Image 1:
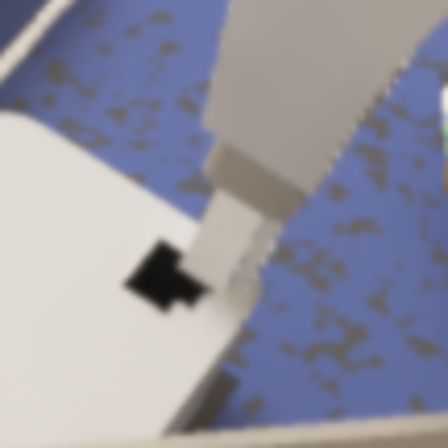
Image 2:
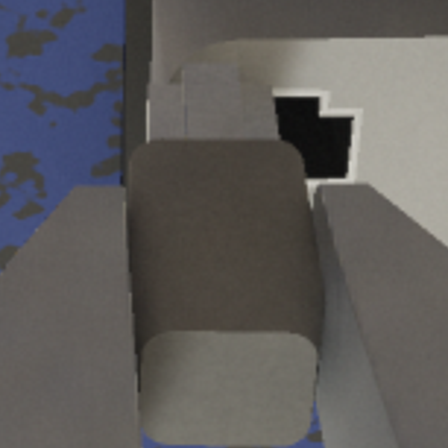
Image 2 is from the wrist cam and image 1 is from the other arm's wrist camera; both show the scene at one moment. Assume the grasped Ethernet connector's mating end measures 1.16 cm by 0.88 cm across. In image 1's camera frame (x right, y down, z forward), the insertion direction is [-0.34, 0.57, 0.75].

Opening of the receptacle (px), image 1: (163, 275)
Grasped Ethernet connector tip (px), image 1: (217, 258)
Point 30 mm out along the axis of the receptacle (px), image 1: (247, 104)
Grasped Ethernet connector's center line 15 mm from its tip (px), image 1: (261, 175)
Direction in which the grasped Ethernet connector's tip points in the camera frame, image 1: [-0.35, 0.60, 0.72]
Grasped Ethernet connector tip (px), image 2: (207, 113)
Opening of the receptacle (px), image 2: (287, 148)
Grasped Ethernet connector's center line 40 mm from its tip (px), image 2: (226, 383)
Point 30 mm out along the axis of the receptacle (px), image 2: (332, 339)
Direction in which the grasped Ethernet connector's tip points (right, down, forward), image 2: [0.05, -0.57, 0.82]
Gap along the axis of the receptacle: 0.4 mm
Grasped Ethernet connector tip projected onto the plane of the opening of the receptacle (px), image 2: (207, 111)
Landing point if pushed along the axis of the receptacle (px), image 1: (216, 260)
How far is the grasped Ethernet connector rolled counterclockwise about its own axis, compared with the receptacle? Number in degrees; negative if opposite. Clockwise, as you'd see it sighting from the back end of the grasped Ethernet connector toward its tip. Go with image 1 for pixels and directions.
0
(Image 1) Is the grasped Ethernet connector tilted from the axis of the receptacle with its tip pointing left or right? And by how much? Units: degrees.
0 deg
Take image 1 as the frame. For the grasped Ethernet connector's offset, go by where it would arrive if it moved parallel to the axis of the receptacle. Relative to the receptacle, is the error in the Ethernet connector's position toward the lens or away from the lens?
Away from the lens
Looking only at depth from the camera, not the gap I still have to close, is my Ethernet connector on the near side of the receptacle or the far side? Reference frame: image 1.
It's on the far side.
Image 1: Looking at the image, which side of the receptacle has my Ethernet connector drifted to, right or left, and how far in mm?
Right, 5.3 mm
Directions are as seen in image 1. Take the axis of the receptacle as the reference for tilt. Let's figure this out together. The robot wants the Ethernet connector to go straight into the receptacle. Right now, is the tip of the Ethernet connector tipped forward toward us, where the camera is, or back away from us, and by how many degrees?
Forward toward us, 2 degrees.
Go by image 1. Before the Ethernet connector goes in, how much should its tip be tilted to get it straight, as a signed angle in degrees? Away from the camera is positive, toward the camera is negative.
+2°
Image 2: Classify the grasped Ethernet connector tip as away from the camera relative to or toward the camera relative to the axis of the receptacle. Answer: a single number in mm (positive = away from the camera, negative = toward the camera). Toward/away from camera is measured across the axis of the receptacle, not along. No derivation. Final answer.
-5.9
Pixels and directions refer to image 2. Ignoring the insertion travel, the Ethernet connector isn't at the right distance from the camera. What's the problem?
It's too close to the camera.
